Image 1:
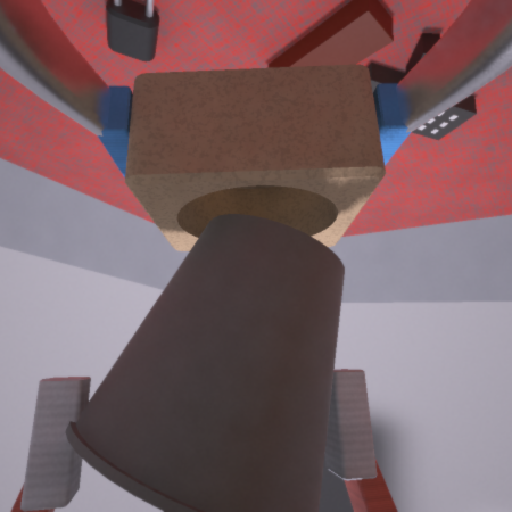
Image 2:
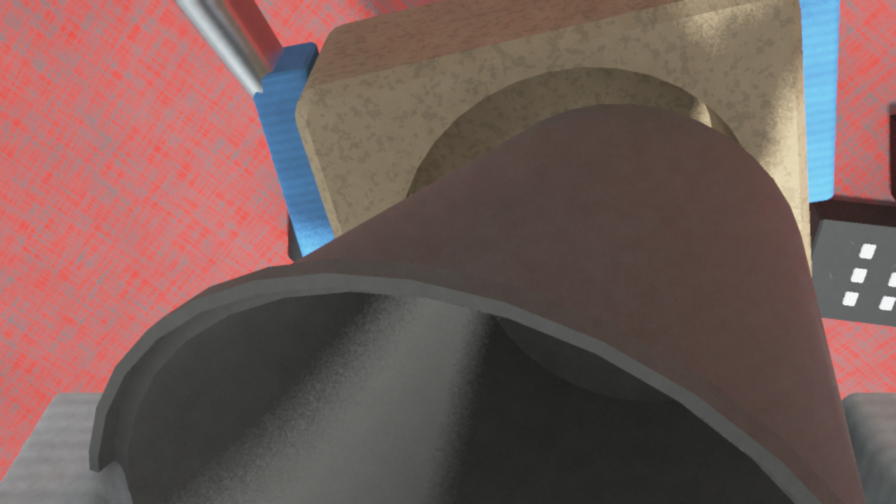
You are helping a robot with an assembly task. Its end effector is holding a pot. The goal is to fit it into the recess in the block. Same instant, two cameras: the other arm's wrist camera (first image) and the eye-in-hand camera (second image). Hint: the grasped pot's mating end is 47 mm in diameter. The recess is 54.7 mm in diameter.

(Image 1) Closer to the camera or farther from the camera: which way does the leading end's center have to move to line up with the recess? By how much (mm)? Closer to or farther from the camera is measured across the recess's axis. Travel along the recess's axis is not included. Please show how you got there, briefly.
Image 1: leading end at (273, 252), recess at (257, 221)
Image 2: leading end at (624, 265), recess at (579, 242)
Let g be the gap along the axis, d the offset away from image 1's camera, and s the offset to the right in image 1
s ≈ 5.2 mm
In image 1 it looks 10.4 mm out along the axis: 0.93 g + 0.36 d - 0.01 s = 10.4
In image 2 it looks 4.8 mm out along the axis: 0.49 g + 0.87 d + 0.03 s = 4.8
Solving: g = 11.7 mm, d = -1.3 mm
So: 1.3 mm farther
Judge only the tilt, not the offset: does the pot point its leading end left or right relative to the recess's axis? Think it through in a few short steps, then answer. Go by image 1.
Leading end at (273, 252)
50 mm back along its center line: (216, 407)
If it were straight, that would be at (281, 419)
The difference has a component of 64.6 px left
At about 3.5 px/mm, that's 64.6 / 3.5 = 18.5 mm
Its back end leans asin(18.5 / 50) = 22° that way, so its leading end points right
So: Right
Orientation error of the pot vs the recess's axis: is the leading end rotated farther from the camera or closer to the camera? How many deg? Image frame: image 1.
5° farther
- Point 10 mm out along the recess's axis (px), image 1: (258, 249)
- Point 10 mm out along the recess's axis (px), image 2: (588, 275)
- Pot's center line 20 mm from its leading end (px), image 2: (588, 342)
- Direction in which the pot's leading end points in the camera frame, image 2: [0.38, -0.47, 0.80]
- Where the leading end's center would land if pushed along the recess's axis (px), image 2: (611, 227)
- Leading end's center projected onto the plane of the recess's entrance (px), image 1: (271, 219)
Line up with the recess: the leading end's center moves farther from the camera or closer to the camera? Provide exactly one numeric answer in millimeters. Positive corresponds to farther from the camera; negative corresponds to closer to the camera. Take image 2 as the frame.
+0.9
